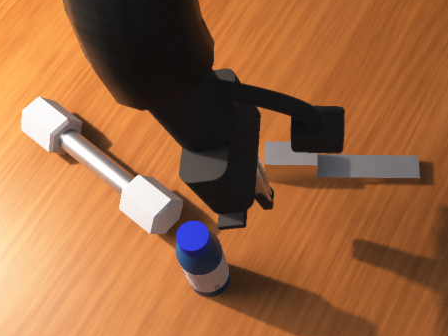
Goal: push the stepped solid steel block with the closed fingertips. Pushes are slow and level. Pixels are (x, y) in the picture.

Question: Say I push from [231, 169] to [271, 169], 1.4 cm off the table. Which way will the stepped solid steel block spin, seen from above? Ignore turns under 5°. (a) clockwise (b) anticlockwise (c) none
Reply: c
